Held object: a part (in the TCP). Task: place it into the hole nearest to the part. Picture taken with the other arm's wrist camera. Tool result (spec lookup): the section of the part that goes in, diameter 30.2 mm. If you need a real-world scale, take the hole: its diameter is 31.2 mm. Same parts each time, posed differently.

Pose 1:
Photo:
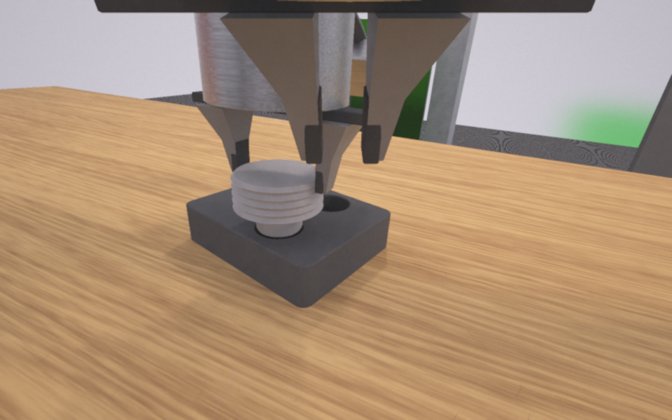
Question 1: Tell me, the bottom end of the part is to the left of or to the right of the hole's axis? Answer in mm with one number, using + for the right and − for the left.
+0.2
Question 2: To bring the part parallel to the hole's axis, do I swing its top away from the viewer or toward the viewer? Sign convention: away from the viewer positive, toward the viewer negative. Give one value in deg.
0
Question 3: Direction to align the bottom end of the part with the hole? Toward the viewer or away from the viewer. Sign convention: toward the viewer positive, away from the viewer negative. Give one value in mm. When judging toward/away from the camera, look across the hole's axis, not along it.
-0.1
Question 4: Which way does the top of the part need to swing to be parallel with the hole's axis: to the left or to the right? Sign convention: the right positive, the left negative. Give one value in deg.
0
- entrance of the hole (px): [279, 226]
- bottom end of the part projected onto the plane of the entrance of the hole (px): [279, 226]

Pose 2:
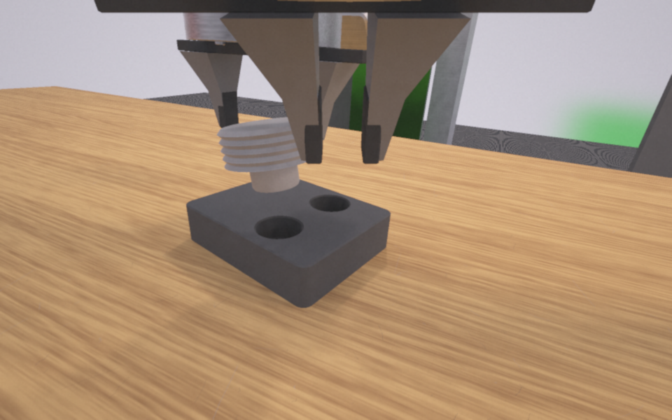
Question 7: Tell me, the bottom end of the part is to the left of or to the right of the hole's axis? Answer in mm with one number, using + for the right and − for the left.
-1.1
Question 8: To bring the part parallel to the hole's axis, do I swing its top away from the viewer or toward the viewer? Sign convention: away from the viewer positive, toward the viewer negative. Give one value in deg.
-5
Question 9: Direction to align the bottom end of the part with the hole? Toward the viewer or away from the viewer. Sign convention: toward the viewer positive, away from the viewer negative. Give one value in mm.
+2.0
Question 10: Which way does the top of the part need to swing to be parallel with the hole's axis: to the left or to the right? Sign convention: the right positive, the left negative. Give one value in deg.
+8
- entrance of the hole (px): [279, 226]
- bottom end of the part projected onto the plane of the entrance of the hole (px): [277, 225]

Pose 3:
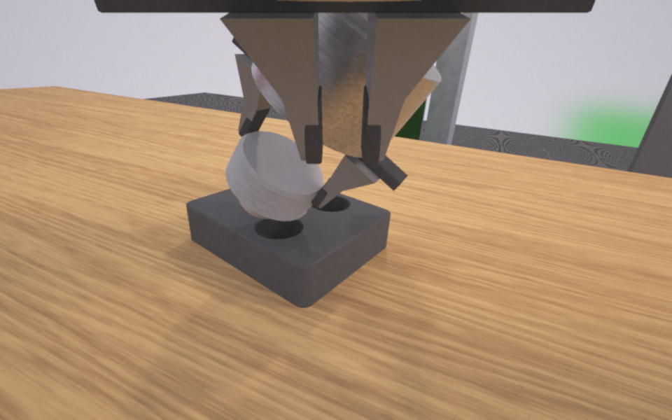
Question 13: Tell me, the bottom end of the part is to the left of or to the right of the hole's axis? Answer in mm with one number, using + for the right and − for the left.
-12.5
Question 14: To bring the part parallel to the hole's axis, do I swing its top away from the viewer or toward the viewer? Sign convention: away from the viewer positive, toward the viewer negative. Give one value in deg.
+22
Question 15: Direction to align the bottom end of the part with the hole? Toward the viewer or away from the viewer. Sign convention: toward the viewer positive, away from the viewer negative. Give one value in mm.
+8.7
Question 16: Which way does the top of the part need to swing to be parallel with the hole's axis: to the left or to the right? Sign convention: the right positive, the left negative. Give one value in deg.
-26
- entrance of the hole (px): [279, 226]
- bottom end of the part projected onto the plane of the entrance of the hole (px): [260, 221]

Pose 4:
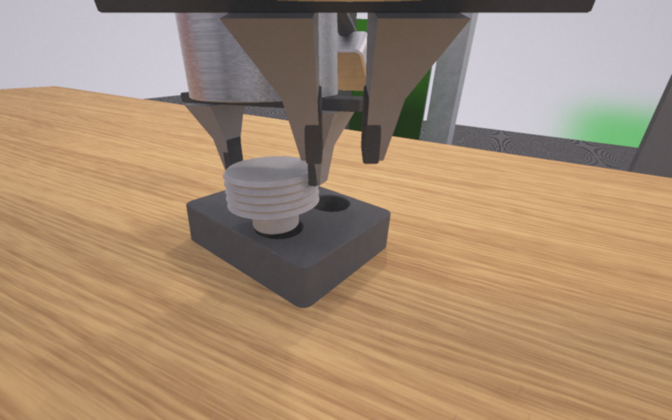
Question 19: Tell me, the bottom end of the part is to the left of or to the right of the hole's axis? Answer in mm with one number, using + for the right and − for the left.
-1.9
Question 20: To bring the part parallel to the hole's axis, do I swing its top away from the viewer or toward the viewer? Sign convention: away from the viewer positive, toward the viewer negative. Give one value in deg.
-2
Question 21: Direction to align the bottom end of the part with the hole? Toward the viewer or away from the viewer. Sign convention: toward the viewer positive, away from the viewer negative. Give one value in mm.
-2.5
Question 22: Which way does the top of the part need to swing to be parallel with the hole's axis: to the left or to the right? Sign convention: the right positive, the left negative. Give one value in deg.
+3
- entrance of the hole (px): [279, 226]
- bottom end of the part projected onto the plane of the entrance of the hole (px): [276, 228]

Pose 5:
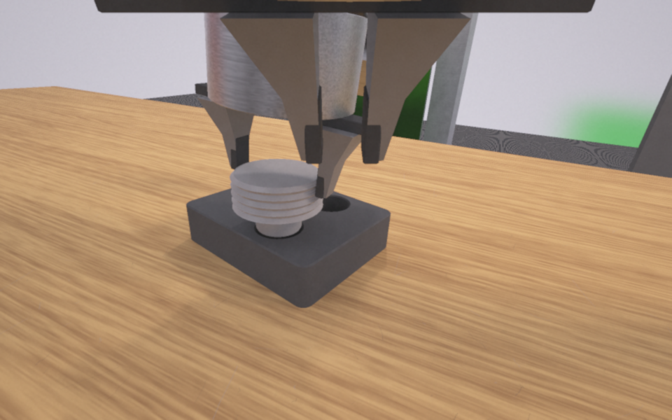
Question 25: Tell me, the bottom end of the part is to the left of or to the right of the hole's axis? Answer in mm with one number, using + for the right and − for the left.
-0.1
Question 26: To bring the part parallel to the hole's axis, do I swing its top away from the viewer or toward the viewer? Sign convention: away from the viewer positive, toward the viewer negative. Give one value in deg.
0
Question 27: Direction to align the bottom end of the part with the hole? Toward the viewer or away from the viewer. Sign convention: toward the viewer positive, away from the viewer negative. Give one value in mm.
+0.1
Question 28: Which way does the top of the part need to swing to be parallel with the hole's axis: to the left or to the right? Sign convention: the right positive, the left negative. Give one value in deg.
0
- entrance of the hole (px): [279, 226]
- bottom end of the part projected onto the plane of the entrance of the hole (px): [279, 226]
